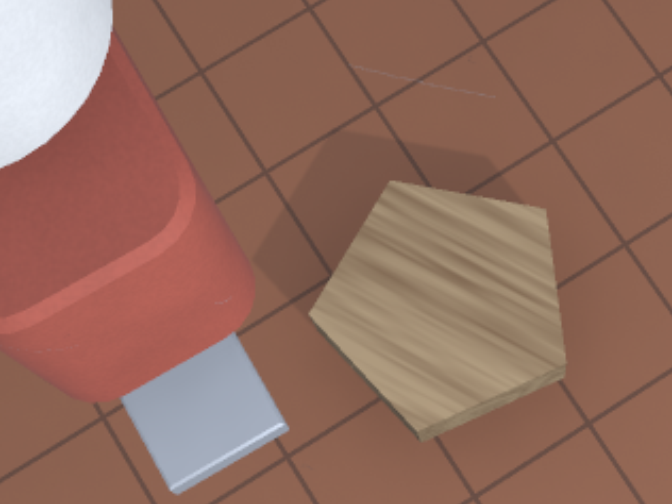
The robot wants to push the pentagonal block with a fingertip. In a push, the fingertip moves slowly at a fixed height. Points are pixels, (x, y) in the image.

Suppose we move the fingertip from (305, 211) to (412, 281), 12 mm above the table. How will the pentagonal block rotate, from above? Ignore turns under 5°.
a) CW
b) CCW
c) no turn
c
